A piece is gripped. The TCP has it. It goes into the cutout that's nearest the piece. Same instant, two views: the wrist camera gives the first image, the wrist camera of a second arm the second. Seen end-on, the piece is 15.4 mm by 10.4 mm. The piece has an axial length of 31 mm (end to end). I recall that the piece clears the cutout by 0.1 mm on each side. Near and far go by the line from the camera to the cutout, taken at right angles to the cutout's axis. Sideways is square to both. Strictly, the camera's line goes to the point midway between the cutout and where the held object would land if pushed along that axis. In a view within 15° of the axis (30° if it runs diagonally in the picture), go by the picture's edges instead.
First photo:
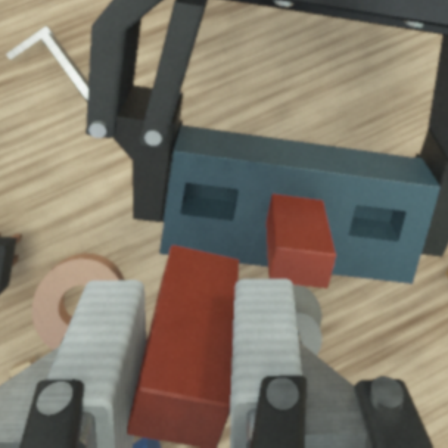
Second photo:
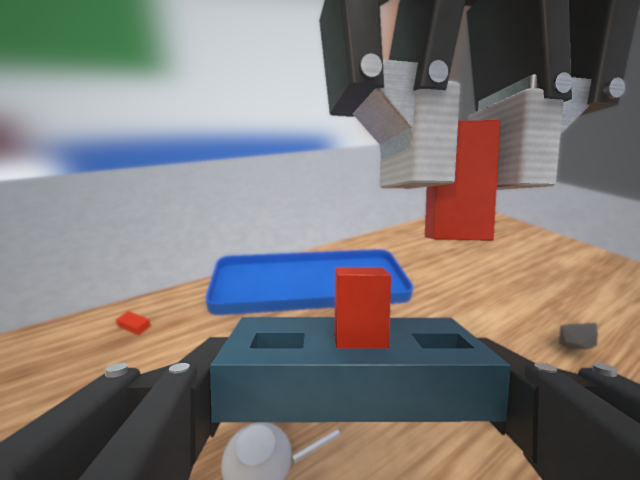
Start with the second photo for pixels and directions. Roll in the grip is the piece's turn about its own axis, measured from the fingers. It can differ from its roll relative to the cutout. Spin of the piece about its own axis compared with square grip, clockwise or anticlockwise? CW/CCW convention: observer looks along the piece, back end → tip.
Clockwise
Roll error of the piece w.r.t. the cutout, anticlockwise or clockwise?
Clockwise
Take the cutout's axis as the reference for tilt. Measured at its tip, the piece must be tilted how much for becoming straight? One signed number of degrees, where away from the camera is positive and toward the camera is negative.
+2.3°
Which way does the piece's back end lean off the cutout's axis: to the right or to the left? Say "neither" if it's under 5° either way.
neither
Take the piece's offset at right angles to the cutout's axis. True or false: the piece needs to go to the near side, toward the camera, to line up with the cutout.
False
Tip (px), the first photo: (200, 269)
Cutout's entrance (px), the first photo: (209, 201)
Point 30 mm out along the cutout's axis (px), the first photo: (198, 283)
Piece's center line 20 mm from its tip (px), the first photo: (187, 356)
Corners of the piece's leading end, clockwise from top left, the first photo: (171, 243), (239, 258), (227, 295), (160, 280)
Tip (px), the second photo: (456, 239)
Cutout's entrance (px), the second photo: (441, 340)
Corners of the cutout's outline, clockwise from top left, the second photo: (410, 333), (458, 333), (475, 348), (422, 348)
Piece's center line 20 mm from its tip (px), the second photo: (460, 166)
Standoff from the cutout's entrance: 32.0 mm
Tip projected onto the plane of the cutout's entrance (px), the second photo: (450, 348)
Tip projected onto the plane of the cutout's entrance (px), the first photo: (211, 184)
